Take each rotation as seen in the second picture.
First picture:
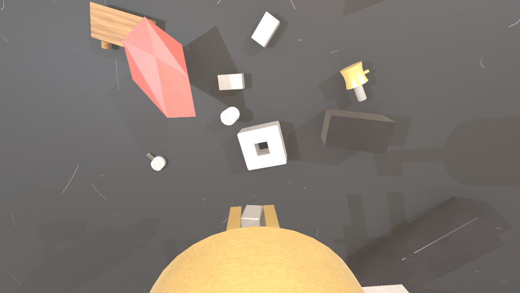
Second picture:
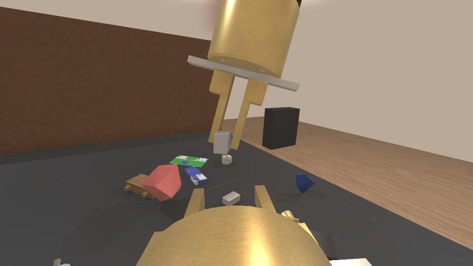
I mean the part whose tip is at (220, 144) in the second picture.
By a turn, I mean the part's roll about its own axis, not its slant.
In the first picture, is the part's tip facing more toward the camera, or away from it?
away

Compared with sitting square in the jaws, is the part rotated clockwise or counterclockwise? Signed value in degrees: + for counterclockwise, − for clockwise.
12
